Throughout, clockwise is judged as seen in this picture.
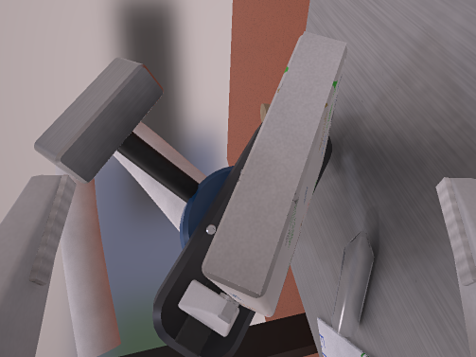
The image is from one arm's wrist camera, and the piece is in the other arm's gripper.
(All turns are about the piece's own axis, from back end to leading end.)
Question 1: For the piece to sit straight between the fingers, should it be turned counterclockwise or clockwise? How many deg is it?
clockwise, 8 deg
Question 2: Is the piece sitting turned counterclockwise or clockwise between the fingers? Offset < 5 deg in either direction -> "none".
counterclockwise
